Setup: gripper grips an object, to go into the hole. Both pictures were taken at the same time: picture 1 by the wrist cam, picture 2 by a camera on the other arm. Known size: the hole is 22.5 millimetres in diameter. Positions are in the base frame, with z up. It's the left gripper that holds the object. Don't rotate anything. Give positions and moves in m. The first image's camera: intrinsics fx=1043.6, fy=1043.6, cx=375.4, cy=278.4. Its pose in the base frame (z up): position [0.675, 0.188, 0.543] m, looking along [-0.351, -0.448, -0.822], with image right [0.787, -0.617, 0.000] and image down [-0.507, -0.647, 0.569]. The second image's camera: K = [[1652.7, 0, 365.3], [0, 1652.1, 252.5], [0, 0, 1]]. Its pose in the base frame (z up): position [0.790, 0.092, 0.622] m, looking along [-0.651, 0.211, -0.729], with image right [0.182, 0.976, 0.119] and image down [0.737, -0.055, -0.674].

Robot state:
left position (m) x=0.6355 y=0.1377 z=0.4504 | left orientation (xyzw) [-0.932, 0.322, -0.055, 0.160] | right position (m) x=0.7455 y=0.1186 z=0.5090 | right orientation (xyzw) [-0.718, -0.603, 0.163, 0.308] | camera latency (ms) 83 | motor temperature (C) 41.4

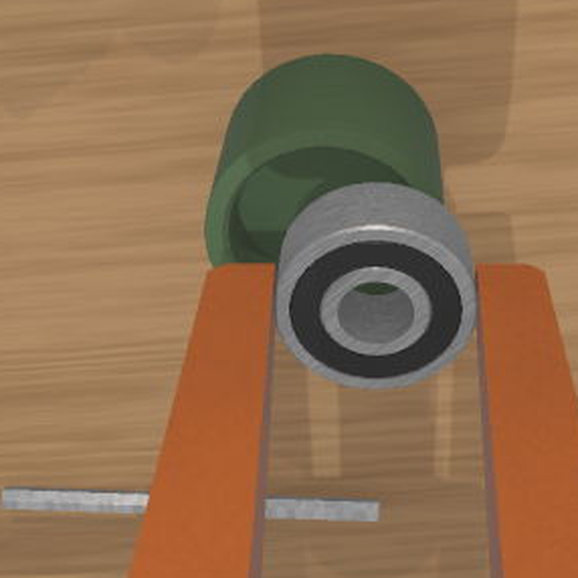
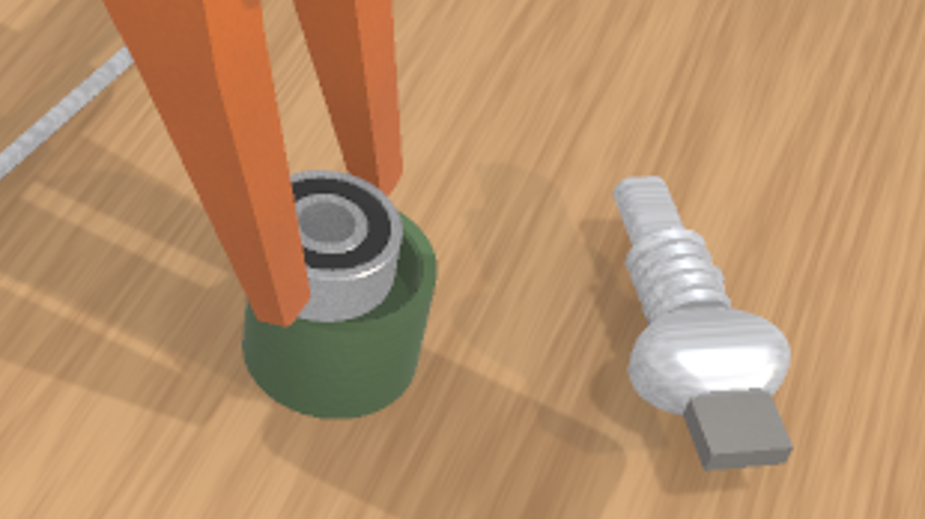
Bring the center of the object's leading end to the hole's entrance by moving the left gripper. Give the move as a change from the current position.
x=-0.0037 y=0.0046 z=-0.0035
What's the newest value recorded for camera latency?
83 ms
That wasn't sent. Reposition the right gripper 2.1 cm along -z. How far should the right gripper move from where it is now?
x=0.0000 y=0.0000 z=-0.0210
